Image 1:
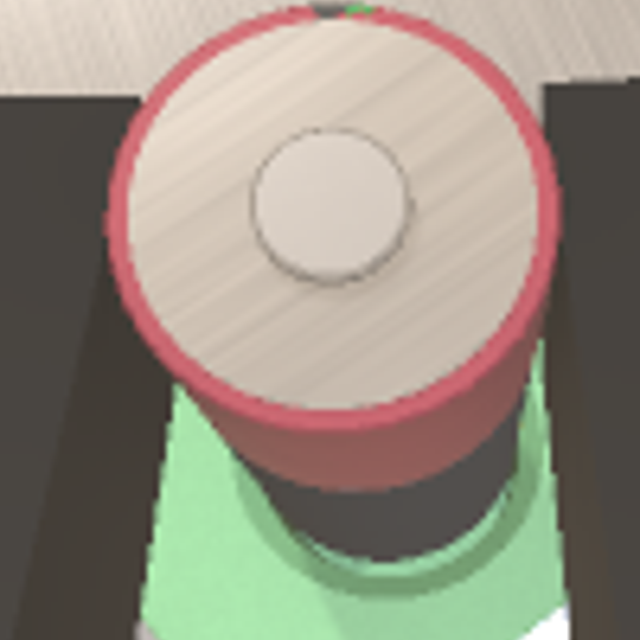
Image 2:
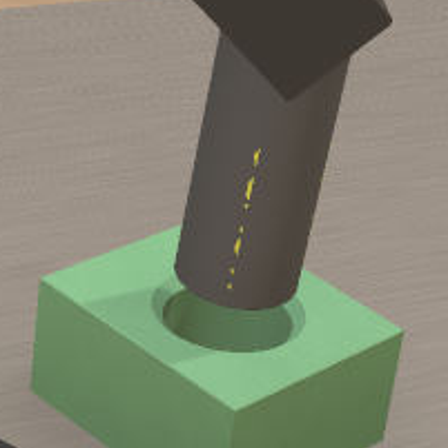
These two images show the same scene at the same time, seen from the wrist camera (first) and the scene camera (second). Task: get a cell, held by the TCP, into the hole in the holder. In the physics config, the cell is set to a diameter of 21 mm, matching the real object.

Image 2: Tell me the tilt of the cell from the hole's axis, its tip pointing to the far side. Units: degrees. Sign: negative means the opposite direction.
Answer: -1
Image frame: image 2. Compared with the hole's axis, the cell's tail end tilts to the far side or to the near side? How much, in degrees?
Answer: 1° to the far side
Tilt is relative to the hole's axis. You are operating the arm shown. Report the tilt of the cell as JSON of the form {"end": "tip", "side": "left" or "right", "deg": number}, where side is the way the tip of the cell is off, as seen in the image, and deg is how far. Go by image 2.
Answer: {"end": "tip", "side": "left", "deg": 3}
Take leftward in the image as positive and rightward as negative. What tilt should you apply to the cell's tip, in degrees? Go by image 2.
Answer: -3°
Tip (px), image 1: (384, 437)
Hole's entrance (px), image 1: (387, 447)
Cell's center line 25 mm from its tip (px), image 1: (372, 383)
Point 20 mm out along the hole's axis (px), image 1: (379, 424)
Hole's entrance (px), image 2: (229, 309)
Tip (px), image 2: (235, 277)
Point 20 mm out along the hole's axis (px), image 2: (243, 207)
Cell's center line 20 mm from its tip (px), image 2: (257, 174)
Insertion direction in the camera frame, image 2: [-0.16, 0.85, 0.50]
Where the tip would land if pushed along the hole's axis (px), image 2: (231, 309)
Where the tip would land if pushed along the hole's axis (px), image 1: (387, 443)
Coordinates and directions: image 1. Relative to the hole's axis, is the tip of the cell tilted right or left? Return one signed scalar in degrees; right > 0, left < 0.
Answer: 0
